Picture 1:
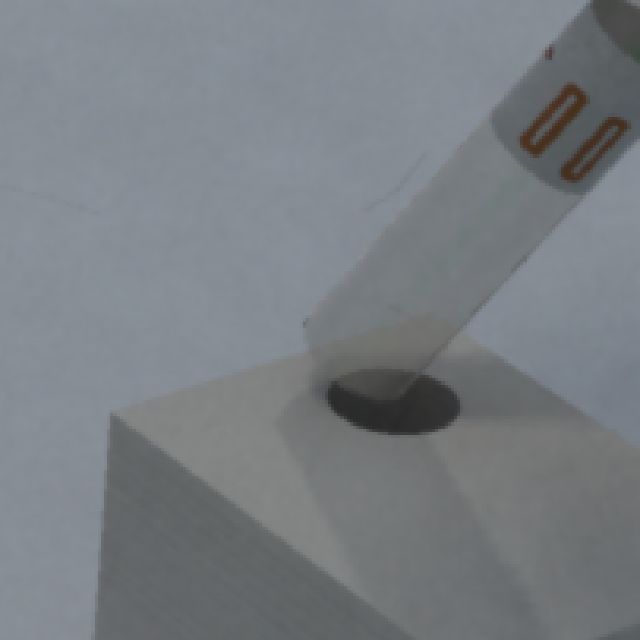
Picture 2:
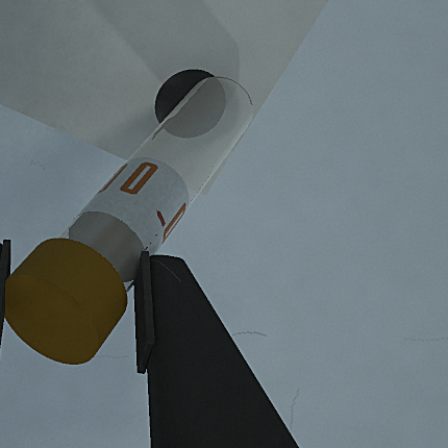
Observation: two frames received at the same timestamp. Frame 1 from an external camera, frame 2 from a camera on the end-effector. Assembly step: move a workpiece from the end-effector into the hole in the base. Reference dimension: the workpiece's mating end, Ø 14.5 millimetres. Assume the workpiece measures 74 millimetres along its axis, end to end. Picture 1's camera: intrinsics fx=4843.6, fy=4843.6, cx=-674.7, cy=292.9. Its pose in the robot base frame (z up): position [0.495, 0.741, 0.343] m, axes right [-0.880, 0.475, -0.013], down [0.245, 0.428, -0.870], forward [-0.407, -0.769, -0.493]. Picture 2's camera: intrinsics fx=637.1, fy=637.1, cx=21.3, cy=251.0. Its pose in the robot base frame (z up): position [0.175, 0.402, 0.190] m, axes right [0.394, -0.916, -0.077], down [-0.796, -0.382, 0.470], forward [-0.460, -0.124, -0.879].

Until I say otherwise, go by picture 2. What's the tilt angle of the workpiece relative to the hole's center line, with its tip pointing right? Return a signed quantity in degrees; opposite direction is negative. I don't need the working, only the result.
29

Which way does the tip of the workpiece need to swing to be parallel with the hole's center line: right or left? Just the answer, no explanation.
left

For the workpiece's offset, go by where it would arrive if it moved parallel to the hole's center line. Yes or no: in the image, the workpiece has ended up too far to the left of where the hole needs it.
No

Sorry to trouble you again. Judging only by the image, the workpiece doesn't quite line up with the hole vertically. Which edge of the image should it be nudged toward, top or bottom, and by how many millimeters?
Bottom, 0.7 mm

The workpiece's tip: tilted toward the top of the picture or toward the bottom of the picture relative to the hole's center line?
up

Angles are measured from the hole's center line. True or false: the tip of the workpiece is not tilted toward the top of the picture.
False

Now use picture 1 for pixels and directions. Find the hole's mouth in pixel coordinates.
(393, 401)

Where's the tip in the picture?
(347, 362)

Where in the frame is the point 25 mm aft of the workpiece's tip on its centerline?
(479, 217)

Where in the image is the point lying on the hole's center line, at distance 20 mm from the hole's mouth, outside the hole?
(409, 254)

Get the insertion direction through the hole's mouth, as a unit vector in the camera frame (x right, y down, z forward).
[0.01, 0.87, 0.49]

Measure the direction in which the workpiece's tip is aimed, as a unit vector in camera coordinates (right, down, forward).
[-0.50, 0.68, 0.53]

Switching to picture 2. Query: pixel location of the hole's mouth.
(190, 104)

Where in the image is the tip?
(221, 106)

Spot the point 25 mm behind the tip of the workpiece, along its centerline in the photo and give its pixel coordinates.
(175, 161)

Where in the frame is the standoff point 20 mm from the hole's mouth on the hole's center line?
(205, 131)

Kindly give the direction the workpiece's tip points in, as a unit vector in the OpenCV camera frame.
[0.55, -0.58, 0.61]

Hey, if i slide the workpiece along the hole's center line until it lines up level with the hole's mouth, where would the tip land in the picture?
(217, 101)

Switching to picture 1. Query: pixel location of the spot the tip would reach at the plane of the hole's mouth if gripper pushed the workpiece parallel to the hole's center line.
(345, 388)

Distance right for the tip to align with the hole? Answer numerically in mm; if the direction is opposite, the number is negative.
5.8

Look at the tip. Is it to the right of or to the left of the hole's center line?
left
